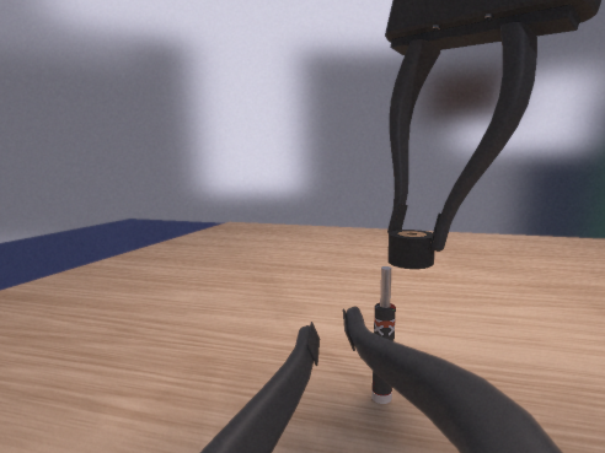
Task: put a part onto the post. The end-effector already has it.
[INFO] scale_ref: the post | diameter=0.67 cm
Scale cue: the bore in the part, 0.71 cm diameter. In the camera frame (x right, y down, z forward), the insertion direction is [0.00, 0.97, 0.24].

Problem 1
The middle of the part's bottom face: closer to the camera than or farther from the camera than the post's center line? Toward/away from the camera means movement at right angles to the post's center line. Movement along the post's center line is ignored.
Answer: farther
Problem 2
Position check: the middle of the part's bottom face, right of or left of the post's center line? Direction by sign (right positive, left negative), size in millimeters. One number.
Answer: +15.1
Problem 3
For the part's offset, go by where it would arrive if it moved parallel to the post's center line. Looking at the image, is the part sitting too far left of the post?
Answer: No
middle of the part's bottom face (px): (410, 263)
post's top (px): (386, 267)
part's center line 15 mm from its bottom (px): (411, 240)
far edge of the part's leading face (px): (410, 257)
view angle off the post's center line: 74°
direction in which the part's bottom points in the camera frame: [0.00, 0.97, 0.24]
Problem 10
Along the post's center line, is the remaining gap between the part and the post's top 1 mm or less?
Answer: yes
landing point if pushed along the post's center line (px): (410, 263)
